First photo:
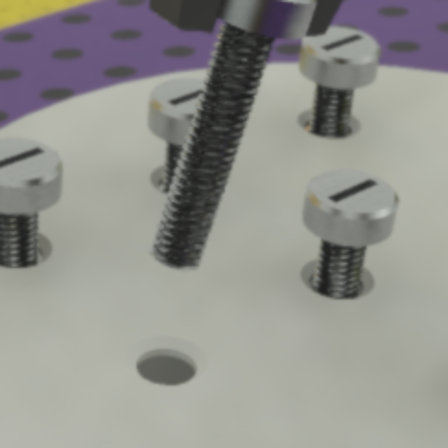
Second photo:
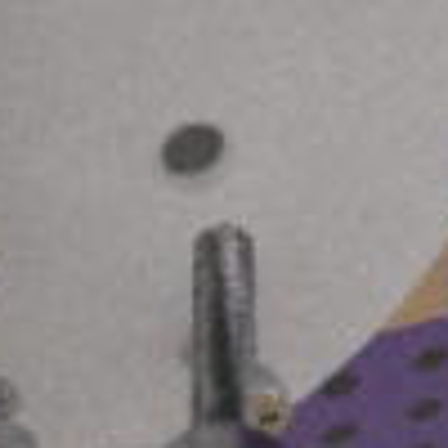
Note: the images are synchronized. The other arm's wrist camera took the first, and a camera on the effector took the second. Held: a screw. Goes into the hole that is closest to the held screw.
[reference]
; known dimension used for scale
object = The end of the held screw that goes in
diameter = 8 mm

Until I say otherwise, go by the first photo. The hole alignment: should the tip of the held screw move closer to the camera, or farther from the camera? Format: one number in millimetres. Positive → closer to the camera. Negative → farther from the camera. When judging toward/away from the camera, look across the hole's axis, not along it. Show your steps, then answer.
The first photo: tip at (174, 258), hole at (167, 360)
The second photo: tip at (224, 245), hole at (195, 157)
Let g be the gap along the axis, d the offset away from the first photo's camera, and s the offset to the right in the first photo
s ≈ -0.4 mm
In the first photo it looks 15.2 mm out along the axis: 0.8 g + 0.61 d = 15.2
In the second photo it looks -1.0 mm across the axis (right is positive): -0.84 d - 0.54 s = -1.0
Solving: g = 17.9 mm, d = 1.4 mm
Answer: 1.4
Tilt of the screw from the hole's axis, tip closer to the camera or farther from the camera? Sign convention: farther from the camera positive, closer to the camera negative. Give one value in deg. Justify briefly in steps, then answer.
If it were straight, the screw would be seen about 57° from end-on
It's seen about 66° from end-on
Its rear end leans 66 - 57 = 9° farther from the camera, so its tip points closer to the camera
Answer: -9
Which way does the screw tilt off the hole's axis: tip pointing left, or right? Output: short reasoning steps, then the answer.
Tip at (174, 258)
30 mm back along its center line: (235, 70)
If it were straight, that would be at (191, 75)
The difference has a component of 43.9 px right
At about 7.28 px/mm, that's 43.9 / 7.28 = 6.0 mm
Its rear end leans asin(6.0 / 30) = 12° that way, so its tip points left
Answer: Left
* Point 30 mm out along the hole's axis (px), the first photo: (183, 194)
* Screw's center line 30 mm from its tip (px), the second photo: (224, 416)
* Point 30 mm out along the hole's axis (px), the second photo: (254, 298)
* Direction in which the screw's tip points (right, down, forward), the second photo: [0.00, -0.60, 0.80]
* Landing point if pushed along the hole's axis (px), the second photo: (191, 165)
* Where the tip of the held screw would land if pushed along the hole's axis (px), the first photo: (165, 354)
